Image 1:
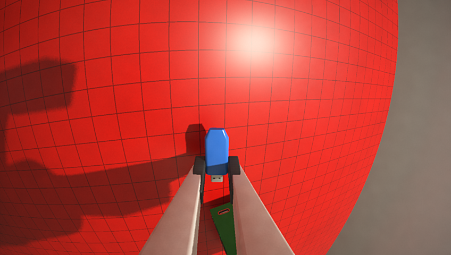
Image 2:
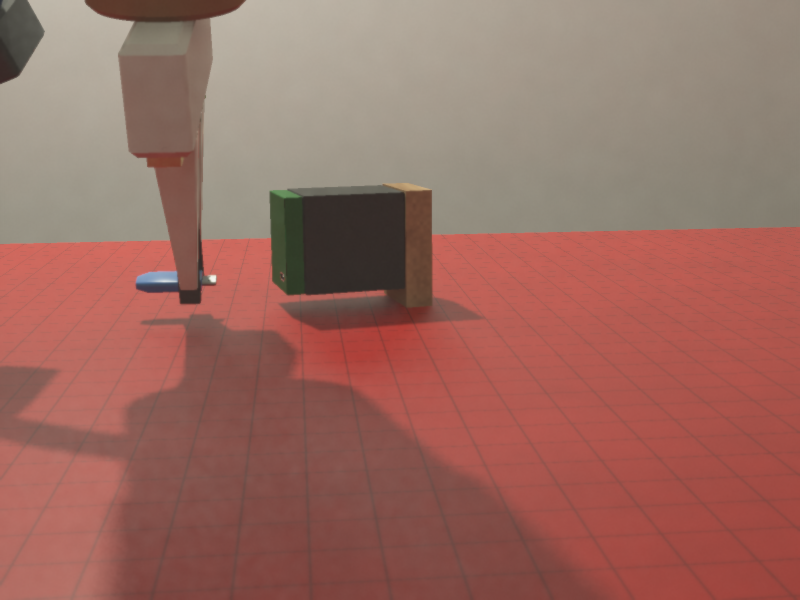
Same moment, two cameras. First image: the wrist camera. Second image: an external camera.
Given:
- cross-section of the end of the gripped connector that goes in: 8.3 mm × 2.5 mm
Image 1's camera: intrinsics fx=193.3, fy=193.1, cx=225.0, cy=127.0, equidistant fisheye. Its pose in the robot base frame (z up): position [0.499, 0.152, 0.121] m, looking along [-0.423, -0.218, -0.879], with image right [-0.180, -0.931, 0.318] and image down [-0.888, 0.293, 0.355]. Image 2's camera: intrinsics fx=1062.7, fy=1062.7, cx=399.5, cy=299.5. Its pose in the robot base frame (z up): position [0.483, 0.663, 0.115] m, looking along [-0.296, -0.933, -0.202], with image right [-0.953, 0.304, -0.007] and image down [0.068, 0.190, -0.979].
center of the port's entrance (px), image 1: (223, 211)
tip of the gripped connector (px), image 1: (216, 181)
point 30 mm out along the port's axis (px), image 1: (215, 184)
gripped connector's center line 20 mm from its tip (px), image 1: (216, 156)
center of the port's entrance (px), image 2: (282, 276)
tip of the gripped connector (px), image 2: (216, 280)
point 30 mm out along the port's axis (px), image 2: (222, 280)
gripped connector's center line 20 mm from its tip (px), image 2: (175, 281)
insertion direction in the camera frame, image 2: [0.95, -0.07, 0.30]
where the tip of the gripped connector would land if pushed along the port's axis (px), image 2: (281, 276)
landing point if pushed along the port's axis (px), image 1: (225, 210)

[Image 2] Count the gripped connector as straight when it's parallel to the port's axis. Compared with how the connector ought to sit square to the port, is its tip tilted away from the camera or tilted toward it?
Toward it

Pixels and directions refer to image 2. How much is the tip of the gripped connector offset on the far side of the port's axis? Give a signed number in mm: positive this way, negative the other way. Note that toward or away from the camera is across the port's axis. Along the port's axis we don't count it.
1.5

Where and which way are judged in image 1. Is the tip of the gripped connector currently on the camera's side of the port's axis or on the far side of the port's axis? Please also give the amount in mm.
0.2 mm to the far side

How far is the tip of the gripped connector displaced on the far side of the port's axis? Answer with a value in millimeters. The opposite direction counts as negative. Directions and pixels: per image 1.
0.2

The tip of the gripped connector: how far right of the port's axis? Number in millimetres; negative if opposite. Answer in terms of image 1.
1.5
